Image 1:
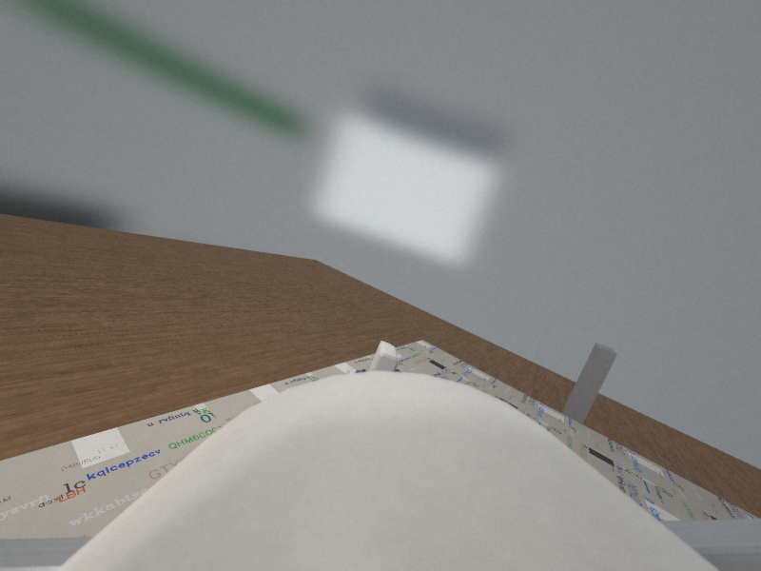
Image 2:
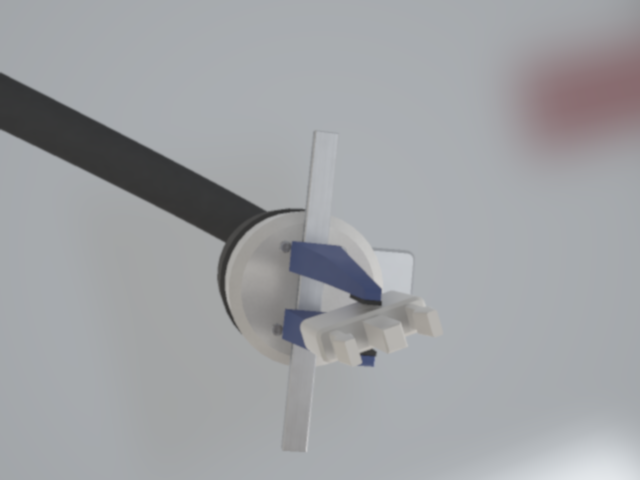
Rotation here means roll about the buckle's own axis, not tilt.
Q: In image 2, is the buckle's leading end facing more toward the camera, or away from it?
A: Toward

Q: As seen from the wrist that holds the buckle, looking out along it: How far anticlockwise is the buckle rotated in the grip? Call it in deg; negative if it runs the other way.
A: -23

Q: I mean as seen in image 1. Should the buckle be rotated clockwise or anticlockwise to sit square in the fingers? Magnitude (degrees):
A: 23° anticlockwise

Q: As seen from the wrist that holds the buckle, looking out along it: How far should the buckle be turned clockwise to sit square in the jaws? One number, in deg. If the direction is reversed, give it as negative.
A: -23

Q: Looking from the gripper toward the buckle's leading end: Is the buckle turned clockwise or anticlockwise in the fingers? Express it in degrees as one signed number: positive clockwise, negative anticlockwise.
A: +23
